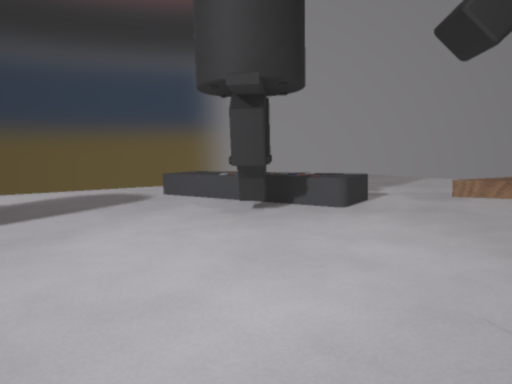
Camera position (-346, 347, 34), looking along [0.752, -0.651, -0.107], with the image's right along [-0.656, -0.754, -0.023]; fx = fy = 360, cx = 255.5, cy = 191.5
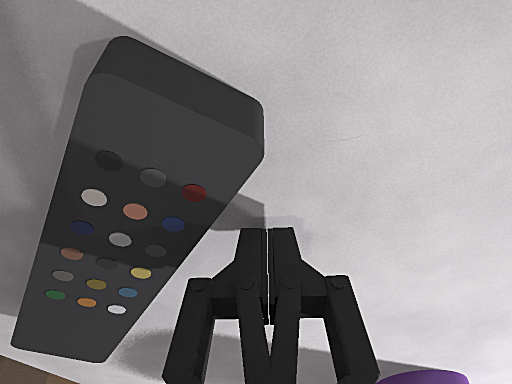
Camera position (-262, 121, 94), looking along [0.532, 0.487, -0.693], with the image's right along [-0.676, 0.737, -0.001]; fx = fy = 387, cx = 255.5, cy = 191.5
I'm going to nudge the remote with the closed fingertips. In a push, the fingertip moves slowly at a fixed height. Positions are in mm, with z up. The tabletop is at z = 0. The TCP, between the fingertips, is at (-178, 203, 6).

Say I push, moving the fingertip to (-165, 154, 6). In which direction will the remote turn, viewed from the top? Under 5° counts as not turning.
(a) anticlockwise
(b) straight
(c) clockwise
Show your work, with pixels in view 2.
The push goes from (267, 240) to (131, 197).
In view 2, it goes mostly left.
The center of mass is at (105, 258). Projected to the push's height, it's at (107, 251).
The push's line passes above the center of mass.
Pushing left, above the center of mass, turns it counterclockwise.
Answer: a
